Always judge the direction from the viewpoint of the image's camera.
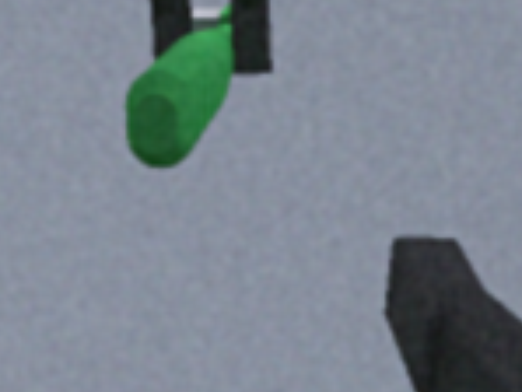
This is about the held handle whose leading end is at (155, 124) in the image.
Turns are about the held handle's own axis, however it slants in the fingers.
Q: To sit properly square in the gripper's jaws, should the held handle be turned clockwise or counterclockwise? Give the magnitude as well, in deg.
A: Counterclockwise, 2°
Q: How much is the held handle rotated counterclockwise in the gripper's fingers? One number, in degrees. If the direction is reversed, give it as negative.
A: -2
